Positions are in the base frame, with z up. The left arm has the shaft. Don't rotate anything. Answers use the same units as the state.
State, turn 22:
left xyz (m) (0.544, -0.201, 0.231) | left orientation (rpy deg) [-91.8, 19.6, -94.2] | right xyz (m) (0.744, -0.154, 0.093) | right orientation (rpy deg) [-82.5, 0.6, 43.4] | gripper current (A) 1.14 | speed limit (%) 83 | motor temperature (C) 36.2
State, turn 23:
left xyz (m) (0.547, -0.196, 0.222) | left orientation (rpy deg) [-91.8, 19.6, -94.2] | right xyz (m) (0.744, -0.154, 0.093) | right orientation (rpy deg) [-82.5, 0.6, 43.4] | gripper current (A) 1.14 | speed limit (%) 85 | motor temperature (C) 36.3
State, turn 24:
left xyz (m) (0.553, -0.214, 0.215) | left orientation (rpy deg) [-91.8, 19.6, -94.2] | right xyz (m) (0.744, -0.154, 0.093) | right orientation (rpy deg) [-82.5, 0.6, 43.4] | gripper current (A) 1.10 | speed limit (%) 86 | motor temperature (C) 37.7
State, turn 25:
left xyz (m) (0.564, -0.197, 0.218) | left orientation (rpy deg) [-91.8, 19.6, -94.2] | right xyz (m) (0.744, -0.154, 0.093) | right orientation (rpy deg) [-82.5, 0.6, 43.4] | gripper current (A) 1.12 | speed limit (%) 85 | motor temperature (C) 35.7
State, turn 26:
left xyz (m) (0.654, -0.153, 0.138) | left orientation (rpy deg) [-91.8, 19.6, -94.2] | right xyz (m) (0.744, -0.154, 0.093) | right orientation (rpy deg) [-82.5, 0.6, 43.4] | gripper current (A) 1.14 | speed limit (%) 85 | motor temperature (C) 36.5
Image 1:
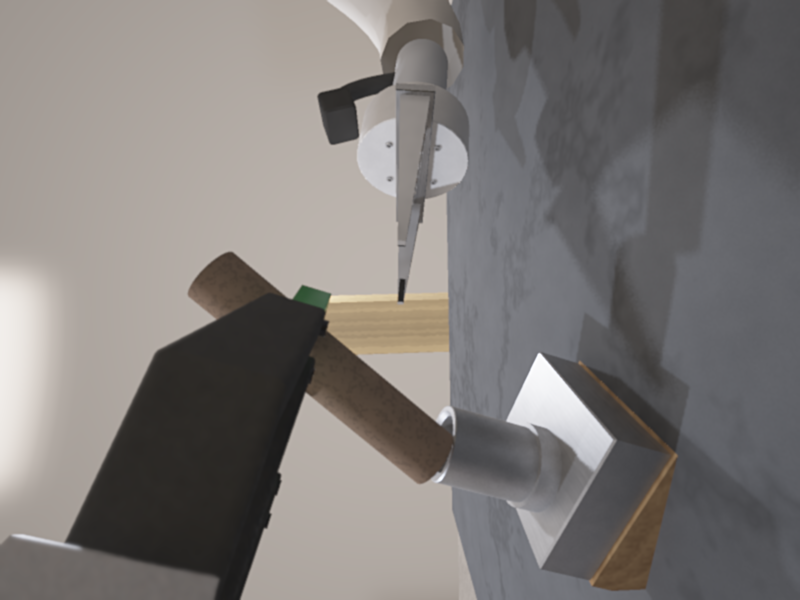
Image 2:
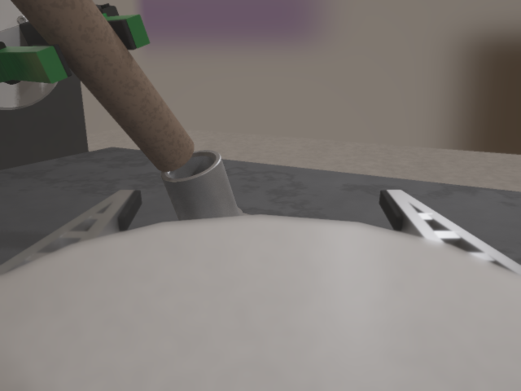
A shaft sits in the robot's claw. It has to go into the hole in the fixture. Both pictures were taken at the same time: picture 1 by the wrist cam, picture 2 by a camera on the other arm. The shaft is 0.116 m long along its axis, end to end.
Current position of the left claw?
(0.654, -0.153, 0.138)
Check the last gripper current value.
1.14 A
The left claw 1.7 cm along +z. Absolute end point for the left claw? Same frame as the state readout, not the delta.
(0.654, -0.153, 0.155)
